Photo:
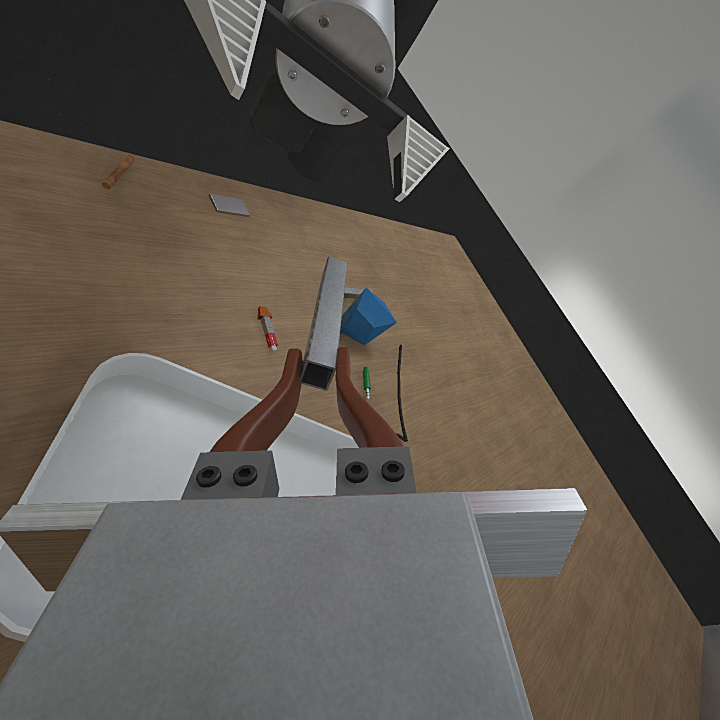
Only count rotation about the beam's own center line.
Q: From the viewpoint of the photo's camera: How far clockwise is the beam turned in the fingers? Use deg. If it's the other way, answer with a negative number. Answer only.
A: 21.4
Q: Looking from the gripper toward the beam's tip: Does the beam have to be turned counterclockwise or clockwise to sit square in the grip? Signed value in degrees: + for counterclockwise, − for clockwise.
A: 21.4
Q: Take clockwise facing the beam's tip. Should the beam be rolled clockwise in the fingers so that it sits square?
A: Yes
